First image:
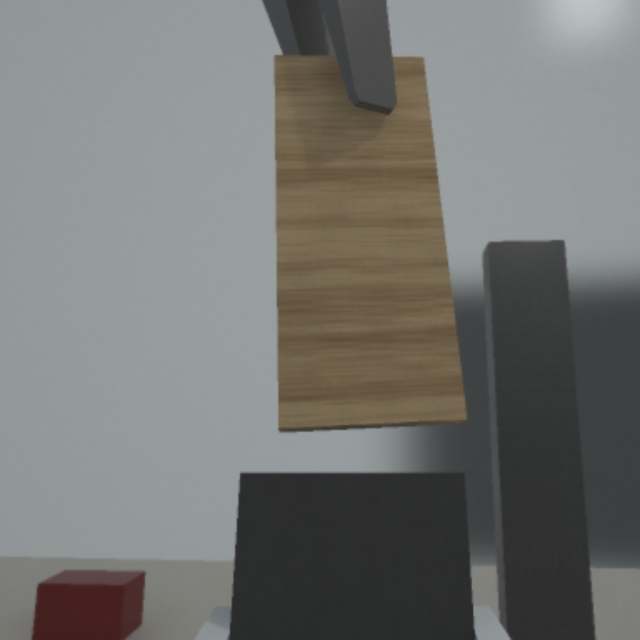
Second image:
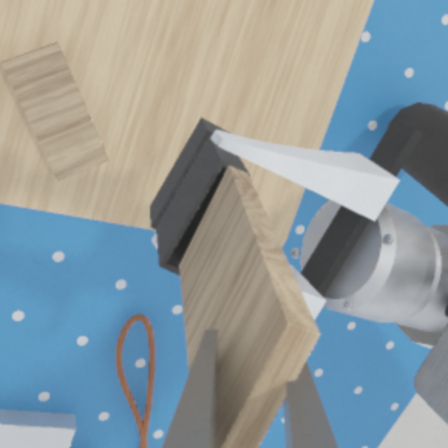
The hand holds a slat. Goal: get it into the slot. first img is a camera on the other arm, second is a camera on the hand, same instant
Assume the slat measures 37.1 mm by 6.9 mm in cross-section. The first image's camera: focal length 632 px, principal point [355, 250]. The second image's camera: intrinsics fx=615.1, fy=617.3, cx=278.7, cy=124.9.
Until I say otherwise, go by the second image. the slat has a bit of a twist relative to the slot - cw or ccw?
ccw

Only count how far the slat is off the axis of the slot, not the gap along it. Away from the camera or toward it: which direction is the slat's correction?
Away from the camera.

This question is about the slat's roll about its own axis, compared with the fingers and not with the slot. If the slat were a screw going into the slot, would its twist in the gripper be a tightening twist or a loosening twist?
It would be a tightening twist of 26 degrees.

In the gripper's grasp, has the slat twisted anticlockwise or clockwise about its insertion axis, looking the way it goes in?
Clockwise

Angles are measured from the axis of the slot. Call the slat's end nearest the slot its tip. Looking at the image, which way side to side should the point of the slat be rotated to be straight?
Left

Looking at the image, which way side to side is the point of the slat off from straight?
Right

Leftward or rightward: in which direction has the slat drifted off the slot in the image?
Rightward

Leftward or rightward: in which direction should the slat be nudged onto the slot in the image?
Leftward

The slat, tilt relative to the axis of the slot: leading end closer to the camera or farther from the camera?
closer

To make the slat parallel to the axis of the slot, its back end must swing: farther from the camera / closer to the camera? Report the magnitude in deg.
closer, 3 degrees
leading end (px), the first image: [372, 426]
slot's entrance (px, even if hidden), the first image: [352, 474]
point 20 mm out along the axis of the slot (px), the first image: [352, 371]
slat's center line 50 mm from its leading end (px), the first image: [357, 202]
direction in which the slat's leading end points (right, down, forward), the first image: [0.06, 0.93, -0.37]
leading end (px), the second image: [213, 219]
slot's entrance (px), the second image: [204, 220]
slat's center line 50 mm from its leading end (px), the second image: [232, 302]
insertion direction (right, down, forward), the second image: [-0.22, -0.20, 0.95]
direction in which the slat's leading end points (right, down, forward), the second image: [-0.20, -0.26, 0.95]
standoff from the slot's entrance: 9 mm
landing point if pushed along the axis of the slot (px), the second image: [210, 210]
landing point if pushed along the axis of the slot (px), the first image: [372, 474]

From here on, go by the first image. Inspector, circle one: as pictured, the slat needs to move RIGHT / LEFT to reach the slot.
Left

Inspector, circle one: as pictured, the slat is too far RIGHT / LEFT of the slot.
Right
